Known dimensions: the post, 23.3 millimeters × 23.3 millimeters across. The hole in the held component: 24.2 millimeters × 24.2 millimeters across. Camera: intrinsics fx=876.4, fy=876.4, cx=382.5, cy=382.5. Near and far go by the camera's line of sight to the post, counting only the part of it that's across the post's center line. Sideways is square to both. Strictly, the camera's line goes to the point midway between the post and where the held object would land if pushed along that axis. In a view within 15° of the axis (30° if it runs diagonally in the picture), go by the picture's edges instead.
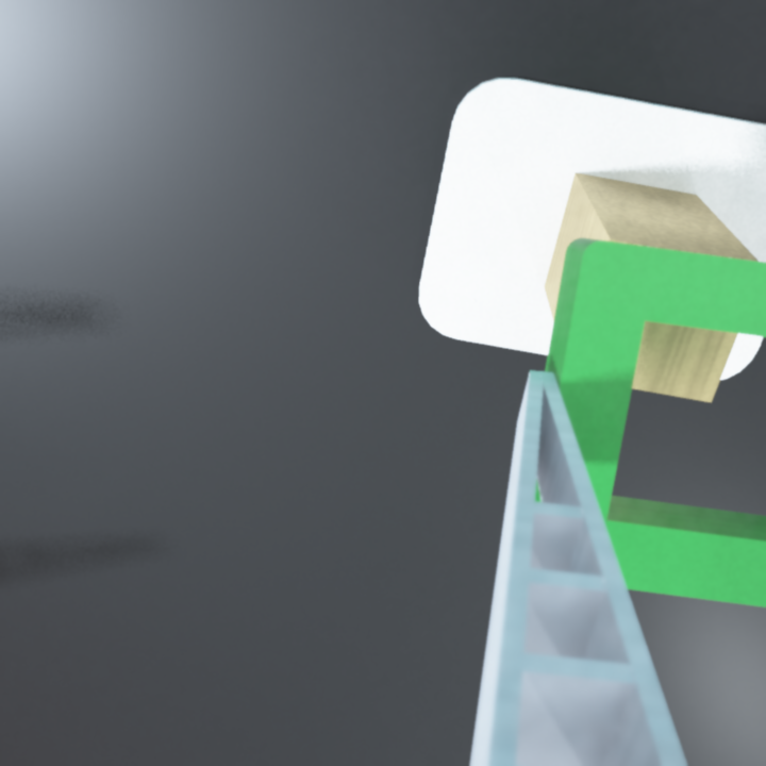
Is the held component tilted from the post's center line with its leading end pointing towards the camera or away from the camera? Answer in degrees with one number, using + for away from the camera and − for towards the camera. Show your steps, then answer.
Leading end at [696, 415]
10 mm back along its center line: [725, 435]
If it were straight, that would be at [718, 457]
The difference has a component of 15.2 px towards the camera
At about 7.06 px/mm, that's 15.2 / 7.06 = 2.2 mm
Its rear end leans asin(2.2 / 10) = 13° that way, so its leading end points away from the camera
Answer: 13
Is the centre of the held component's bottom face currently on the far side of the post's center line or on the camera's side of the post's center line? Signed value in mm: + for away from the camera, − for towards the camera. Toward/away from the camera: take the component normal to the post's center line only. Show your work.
Leading end at [696, 415], post at [662, 324]
Gap along the axis ≈ 25.7 mm
Pushed straight on, it lands at [654, 333]
Its miss has a component of 4.5 px away from the camera
Scale that way ≈ 5.77 px/mm
Offset = 4.5 / 5.77 = 0.8 mm
Answer: 0.8
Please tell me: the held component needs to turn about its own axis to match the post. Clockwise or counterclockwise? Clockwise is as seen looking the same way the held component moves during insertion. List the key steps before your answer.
Across its leading end, its midline runs from [666, 562] to [729, 257]
Matched to the post, that would run from [659, 561] to [736, 258]
So it's rolled about 2° counterclockwise
Answer: Clockwise
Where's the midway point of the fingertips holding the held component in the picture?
[709, 418]
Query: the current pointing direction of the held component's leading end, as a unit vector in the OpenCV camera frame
[0.01, -0.19, 0.98]
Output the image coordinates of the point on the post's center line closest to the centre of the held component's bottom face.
[707, 405]
